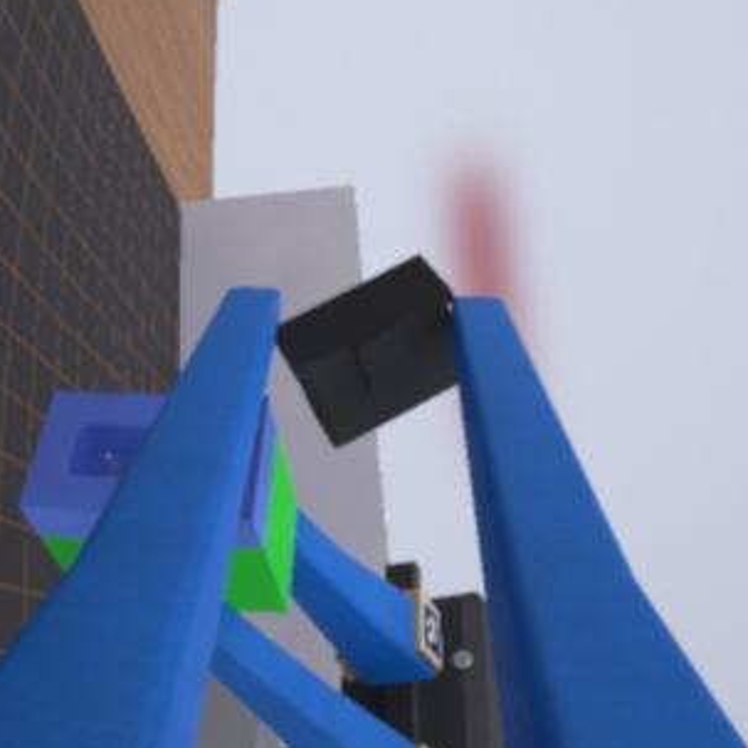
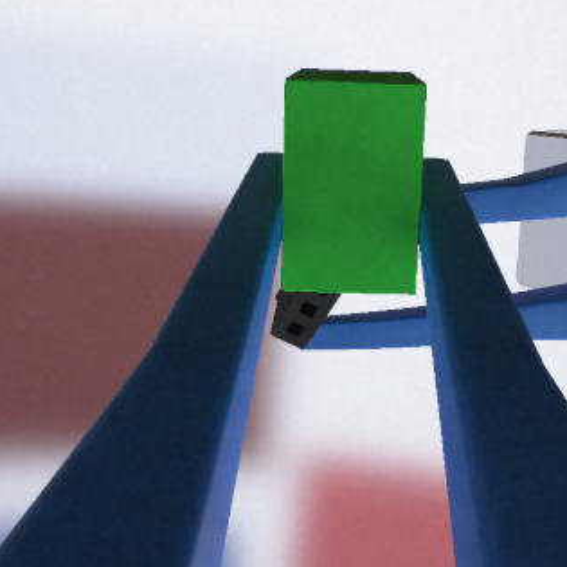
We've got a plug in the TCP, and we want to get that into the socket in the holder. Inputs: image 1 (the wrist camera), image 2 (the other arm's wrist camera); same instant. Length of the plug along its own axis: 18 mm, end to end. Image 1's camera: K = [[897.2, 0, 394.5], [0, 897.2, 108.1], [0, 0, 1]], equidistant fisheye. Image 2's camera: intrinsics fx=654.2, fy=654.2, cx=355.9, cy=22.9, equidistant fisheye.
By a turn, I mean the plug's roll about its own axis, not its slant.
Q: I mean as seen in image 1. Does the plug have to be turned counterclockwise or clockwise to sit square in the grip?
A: Clockwise
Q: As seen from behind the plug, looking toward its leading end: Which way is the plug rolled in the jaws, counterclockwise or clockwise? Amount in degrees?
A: 27.3 deg counterclockwise
